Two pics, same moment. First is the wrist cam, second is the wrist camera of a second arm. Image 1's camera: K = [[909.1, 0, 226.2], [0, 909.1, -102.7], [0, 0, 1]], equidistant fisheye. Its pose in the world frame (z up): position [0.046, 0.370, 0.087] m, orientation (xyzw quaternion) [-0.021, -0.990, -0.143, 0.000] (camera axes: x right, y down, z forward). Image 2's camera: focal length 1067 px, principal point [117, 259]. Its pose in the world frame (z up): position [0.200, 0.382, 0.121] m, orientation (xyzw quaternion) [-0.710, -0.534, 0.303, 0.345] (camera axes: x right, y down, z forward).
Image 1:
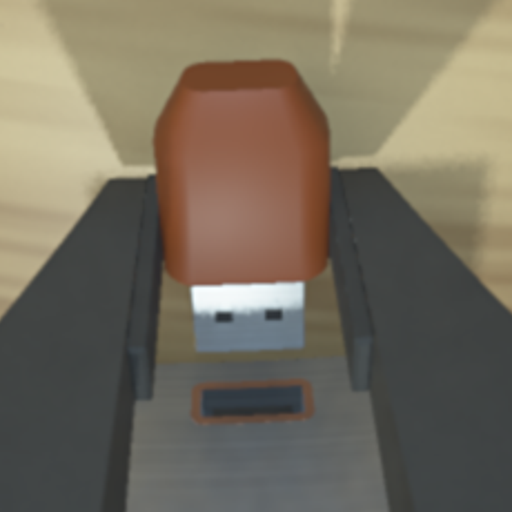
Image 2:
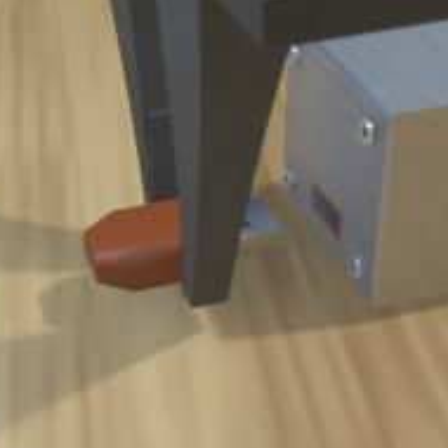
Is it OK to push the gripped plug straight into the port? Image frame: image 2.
Yes. It's lined up and straight, so slide it straight in.
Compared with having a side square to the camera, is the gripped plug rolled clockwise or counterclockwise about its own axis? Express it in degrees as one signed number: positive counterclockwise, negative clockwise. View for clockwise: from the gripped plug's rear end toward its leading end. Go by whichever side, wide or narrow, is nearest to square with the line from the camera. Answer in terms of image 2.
-36
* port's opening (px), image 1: [252, 401]
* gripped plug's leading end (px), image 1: [249, 338]
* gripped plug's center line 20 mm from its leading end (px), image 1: [244, 197]
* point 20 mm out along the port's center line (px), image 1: [247, 279]
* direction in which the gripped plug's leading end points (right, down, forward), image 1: [0.04, 0.96, 0.28]
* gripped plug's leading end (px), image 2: [270, 221]
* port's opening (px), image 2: [326, 210]
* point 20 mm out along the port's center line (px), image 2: [224, 230]
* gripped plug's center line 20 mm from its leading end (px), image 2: [166, 242]
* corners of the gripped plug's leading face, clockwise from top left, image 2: [259, 195], [282, 228], [281, 249], [258, 215]
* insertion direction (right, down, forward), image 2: [0.97, -0.19, 0.17]
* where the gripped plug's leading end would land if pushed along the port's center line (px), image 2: [326, 210]
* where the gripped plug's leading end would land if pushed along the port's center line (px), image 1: [252, 401]
